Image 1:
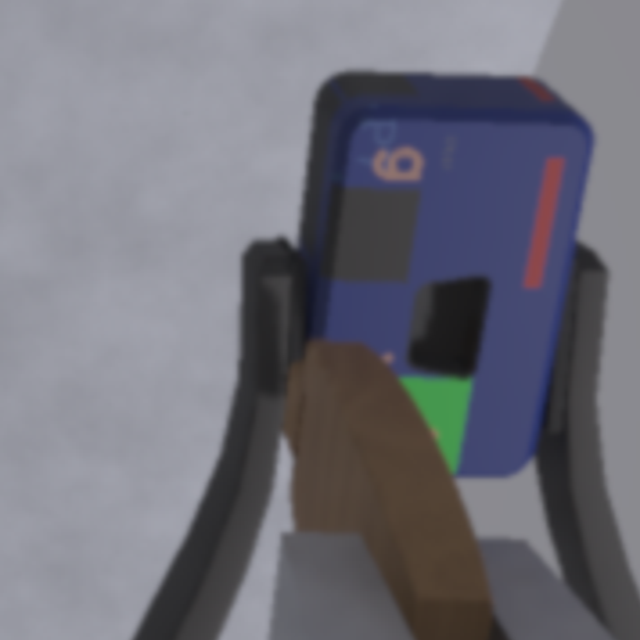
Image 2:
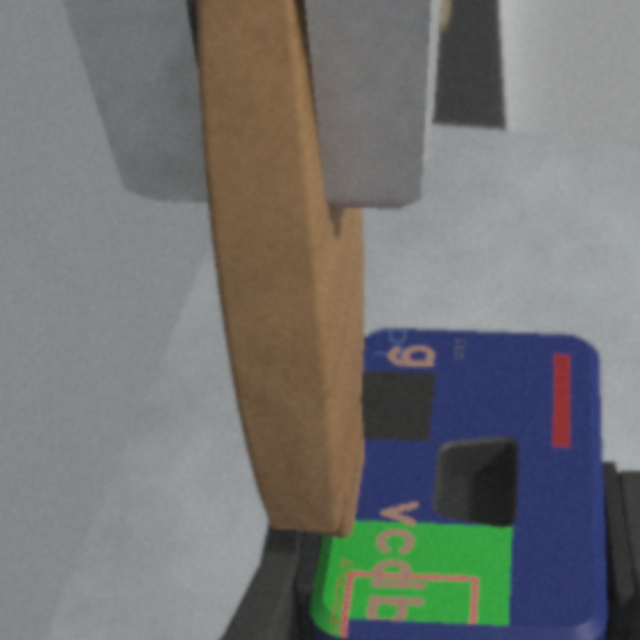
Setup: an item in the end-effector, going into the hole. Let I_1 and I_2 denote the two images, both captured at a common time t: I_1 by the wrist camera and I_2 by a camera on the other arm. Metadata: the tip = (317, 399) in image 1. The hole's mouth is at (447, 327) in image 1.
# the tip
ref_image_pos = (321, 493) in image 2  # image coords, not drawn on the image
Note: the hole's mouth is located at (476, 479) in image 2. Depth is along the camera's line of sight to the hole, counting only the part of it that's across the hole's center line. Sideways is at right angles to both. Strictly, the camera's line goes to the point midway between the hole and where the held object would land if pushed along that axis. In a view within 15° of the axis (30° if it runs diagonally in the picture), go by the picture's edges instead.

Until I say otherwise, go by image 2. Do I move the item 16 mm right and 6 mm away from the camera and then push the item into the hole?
Yes. It's already straight, so go ahead.
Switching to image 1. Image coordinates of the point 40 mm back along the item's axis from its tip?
(393, 583)
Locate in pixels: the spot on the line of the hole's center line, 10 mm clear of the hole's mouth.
(469, 363)
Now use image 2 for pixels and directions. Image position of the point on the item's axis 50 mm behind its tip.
(276, 34)
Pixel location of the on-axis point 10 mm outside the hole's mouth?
(477, 410)
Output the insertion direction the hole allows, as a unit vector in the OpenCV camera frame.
[0.00, 0.74, 0.68]
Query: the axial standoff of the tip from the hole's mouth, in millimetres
5 mm
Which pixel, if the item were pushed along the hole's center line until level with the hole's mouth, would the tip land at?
(324, 525)
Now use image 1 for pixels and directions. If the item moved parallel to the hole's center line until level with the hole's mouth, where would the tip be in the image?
(310, 381)
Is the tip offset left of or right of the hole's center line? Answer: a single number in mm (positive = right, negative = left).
-17
